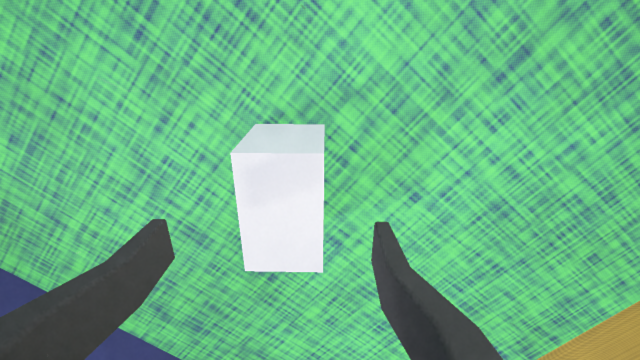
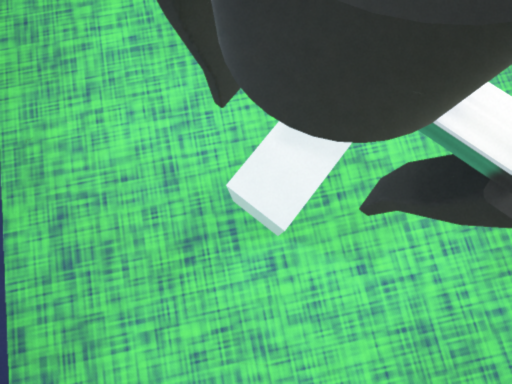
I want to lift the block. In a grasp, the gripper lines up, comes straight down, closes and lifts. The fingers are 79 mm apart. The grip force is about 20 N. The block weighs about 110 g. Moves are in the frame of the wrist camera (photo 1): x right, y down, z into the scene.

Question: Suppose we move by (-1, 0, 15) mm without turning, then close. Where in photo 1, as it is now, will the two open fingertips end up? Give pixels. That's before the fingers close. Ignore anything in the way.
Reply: (185, 233) and (364, 236)

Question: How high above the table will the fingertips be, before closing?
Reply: 60 mm

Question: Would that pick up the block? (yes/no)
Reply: no
